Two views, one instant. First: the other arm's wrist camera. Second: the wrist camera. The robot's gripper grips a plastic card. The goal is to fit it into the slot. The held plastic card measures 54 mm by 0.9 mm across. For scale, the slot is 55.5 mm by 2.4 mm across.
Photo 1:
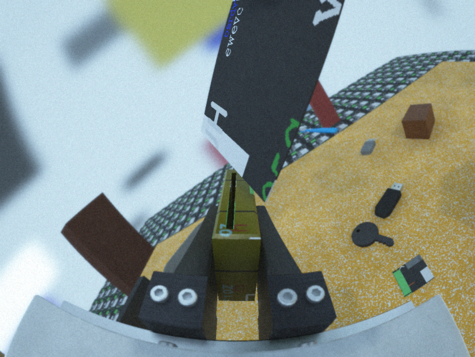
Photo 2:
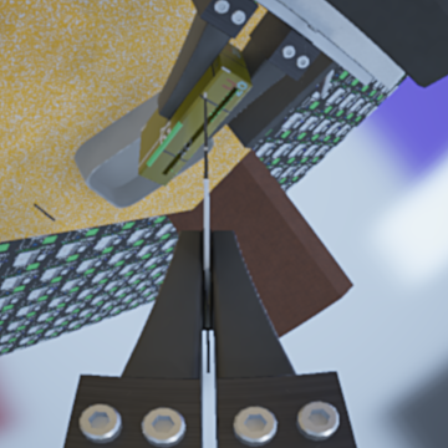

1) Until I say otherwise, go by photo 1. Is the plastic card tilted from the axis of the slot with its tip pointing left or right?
Left
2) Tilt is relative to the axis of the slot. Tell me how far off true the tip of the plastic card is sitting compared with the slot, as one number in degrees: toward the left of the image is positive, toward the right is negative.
14°
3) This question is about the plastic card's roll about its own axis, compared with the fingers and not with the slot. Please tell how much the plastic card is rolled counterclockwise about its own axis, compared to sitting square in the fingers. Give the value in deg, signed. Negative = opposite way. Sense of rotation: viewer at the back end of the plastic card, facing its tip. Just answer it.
0
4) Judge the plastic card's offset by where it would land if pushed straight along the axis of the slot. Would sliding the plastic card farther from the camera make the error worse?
No
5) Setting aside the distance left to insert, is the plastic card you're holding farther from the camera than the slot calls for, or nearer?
Nearer
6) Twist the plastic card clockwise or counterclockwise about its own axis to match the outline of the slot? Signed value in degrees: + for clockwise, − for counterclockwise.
+35
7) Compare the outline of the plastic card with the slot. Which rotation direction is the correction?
Clockwise
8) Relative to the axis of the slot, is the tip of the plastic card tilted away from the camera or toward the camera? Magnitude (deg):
15 deg away
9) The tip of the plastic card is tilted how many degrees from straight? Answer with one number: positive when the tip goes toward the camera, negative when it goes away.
-15°
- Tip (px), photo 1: (226, 159)
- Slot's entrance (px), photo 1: (232, 192)
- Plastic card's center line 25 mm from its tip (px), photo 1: (242, 102)
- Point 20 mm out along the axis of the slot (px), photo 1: (232, 149)
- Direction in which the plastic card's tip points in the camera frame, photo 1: [-0.25, 0.78, 0.57]
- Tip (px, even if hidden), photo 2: (205, 158)
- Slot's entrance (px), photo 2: (197, 134)
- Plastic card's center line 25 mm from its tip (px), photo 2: (206, 182)
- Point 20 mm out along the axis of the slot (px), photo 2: (200, 164)
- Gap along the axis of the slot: 16.0 mm
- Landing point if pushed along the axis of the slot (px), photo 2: (203, 134)
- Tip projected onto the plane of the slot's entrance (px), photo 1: (227, 193)
